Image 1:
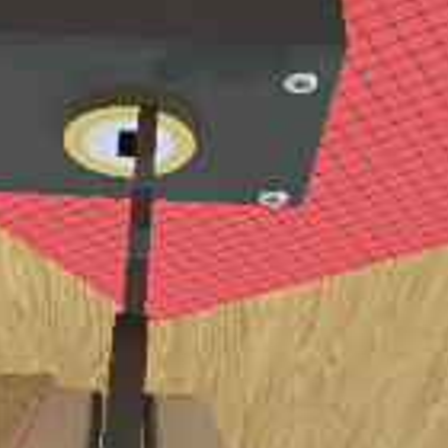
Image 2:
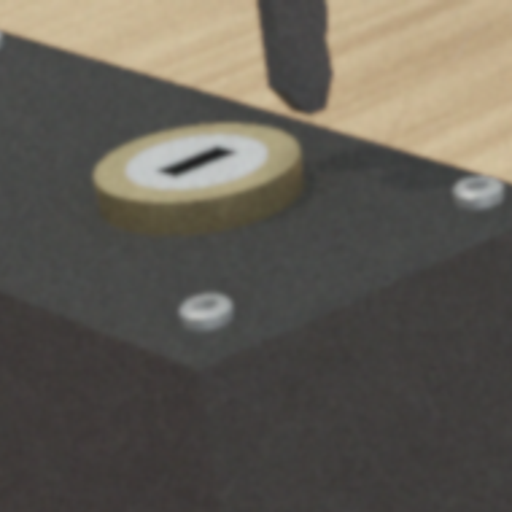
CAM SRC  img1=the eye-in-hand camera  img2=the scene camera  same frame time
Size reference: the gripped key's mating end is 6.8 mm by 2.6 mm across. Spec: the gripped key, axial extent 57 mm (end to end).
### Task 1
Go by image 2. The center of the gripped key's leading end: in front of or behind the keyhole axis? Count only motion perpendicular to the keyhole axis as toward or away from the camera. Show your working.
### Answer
Image 2: tip at (309, 110), keyhole at (196, 161)
Image 1: tip at (148, 109), keyhole at (129, 143)
Let g be the gap along the axis, d the offset away from image 2's camera, and s the offset to the right in image 2
s ≈ 10.7 mm
In image 2 it looks 3.2 mm out along the axis: 0.94 g + 0.35 d - 0.01 s = 3.2
In image 1 it looks 2.4 mm across the axis (right is positive): -0.81 d + 0.59 s = 2.4
Solving: g = 1.7 mm, d = 4.8 mm
=> behind

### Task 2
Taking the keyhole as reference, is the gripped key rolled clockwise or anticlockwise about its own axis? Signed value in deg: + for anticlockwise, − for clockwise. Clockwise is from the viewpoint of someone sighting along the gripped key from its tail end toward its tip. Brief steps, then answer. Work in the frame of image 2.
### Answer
Across its tip, its midline runs from (300, 113) to (317, 107)
Matched to the keyhole, that would run from (300, 113) to (317, 107)
So it's rolled about 0°
=> 0

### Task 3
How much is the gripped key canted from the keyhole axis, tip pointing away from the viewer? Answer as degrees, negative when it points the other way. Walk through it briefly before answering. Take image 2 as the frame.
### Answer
Tip at (309, 110)
10 mm back along its center line: (295, 3)
If it were straight, that would be at (296, 4)
The difference has a component of 1.3 px away from the viewer
At about 3.5 px/mm, that's 1.3 / 3.5 = 0.4 mm
Its tail end leans asin(0.4 / 10) = 2° that way, so its tip points toward the viewer
=> -2
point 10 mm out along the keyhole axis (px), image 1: (126, 207)
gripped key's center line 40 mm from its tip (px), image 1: (125, 426)
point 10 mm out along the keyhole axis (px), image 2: (181, 55)
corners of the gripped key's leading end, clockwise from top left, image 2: (291, 111), (308, 105), (327, 109), (310, 116)
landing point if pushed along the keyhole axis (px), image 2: (311, 128)
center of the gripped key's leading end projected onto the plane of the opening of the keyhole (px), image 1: (149, 98)

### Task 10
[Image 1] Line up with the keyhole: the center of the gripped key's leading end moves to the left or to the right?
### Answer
left
